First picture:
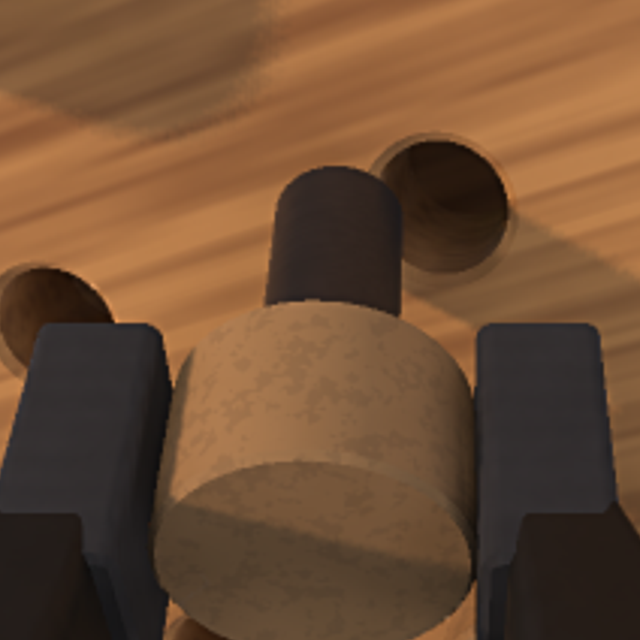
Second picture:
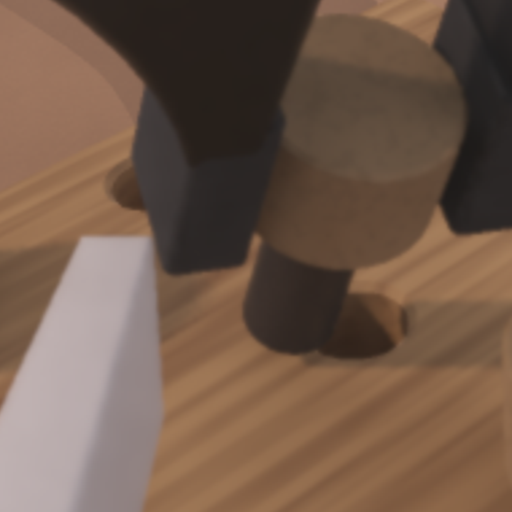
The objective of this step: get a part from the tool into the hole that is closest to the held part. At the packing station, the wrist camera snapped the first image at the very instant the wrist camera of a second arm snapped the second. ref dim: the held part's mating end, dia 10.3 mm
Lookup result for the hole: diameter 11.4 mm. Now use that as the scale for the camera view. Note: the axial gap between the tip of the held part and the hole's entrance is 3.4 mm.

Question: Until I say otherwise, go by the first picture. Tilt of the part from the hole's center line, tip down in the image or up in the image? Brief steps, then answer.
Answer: Tip at [339, 219]
30 mm back along its center line: [318, 499]
If it were straight, that would be at [226, 373]
The difference has a component of 134.6 px down in the image
At about 13.81 px/mm, that's 134.6 / 13.81 = 9.7 mm
Its back end leans asin(9.7 / 30) = 19° that way, so its tip points up in the image
So: up
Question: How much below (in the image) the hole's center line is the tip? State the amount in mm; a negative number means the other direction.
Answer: -0.1
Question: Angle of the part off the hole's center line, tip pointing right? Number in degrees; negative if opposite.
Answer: -9
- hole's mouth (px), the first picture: [438, 212]
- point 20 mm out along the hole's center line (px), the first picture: [388, 303]
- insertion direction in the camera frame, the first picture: [0.17, -0.49, 0.85]
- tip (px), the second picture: [289, 313]
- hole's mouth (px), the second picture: [356, 318]
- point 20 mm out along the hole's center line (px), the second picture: [345, 167]
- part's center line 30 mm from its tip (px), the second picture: [348, 130]
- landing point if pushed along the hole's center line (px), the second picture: [291, 338]
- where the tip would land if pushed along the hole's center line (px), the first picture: [348, 206]
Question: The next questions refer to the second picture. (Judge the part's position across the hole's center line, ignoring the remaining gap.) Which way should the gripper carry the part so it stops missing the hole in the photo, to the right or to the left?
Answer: It should carry it to the right.
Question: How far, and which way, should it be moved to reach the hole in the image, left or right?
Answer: 7.2 mm right
